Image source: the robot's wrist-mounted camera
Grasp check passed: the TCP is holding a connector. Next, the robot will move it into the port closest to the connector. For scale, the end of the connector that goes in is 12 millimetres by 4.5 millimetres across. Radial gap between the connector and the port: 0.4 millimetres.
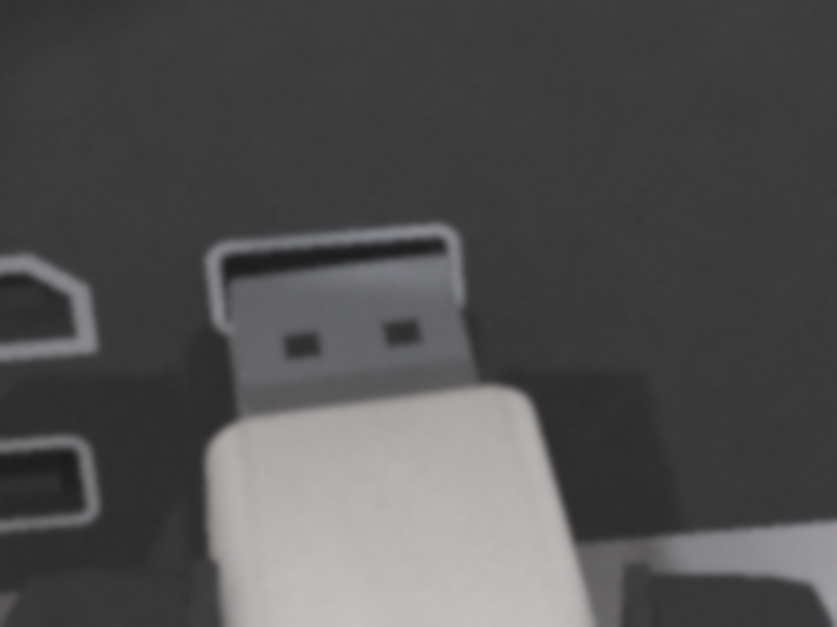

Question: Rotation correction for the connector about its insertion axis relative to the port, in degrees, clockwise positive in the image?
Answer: -4
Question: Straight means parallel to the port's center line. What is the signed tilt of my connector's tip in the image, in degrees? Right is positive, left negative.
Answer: -8°
